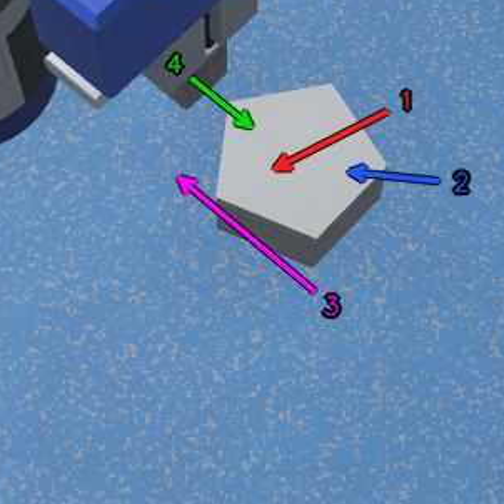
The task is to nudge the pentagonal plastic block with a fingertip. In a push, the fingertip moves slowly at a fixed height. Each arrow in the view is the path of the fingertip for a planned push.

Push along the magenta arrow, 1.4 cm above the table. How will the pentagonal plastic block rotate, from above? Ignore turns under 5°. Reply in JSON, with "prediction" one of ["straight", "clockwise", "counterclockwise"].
{"prediction": "clockwise"}
